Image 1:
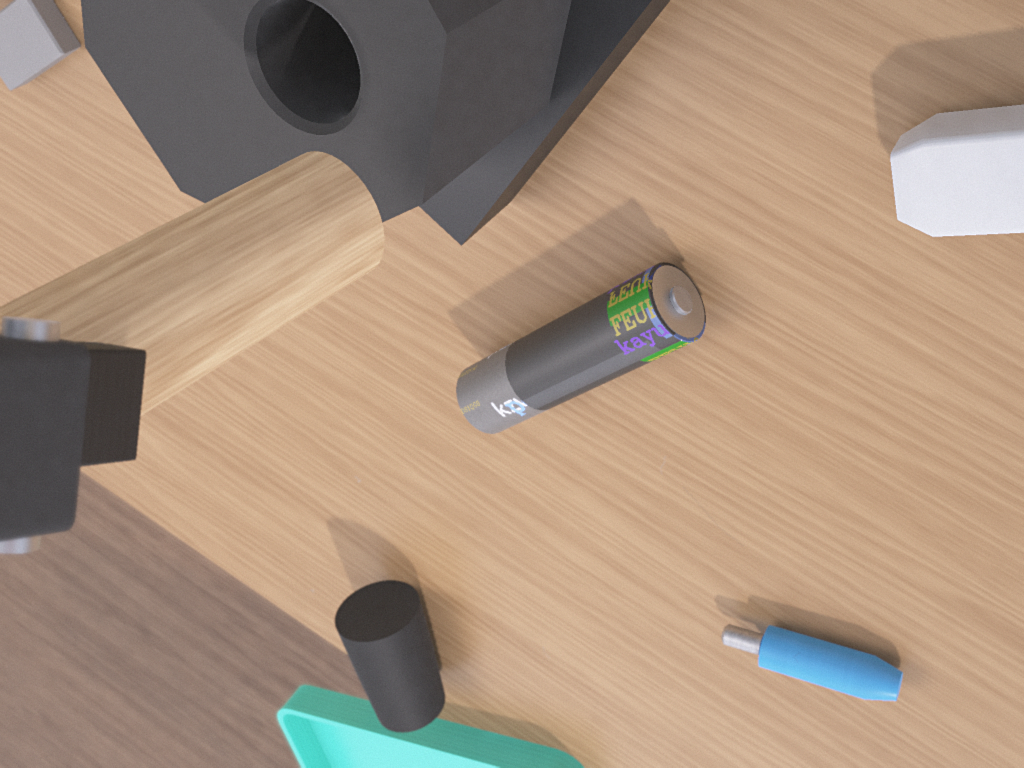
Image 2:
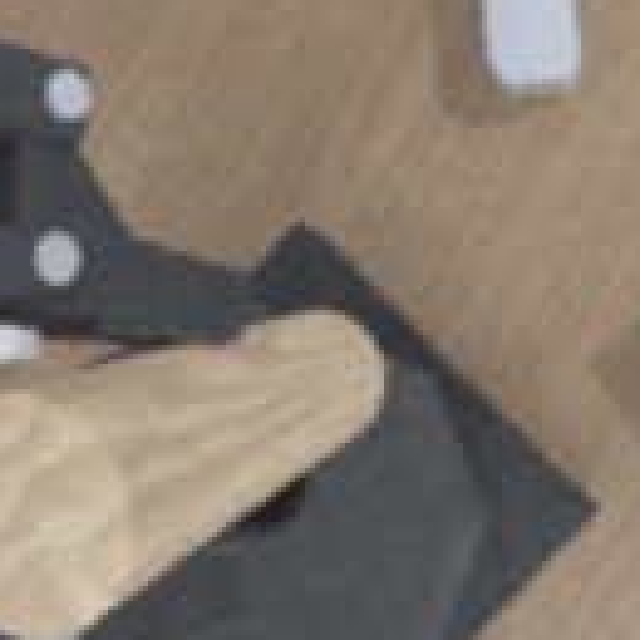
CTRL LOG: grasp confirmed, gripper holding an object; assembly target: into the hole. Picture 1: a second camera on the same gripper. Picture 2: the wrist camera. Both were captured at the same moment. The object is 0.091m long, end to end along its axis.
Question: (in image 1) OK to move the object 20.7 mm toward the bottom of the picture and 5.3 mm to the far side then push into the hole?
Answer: No. That move goes the wrong way. Tilt the object's rear end 4.5° toward the bottom of the picture and 8.4° to the near side, pivoting on its tip. Shift the object 20.7 mm toward the top of the picture and 5.3 mm to the far side. Then push it straight in.
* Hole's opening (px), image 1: [302, 65]
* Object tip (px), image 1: [335, 214]
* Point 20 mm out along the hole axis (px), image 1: [216, 111]
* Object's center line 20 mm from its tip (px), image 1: [230, 273]
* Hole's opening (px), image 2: [246, 470]
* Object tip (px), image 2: [319, 378]
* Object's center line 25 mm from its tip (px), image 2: [268, 401]
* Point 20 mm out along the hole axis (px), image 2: [204, 473]
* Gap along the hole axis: 16.6 mm
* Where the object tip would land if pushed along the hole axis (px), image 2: [346, 383]
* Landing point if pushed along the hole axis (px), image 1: [397, 169]
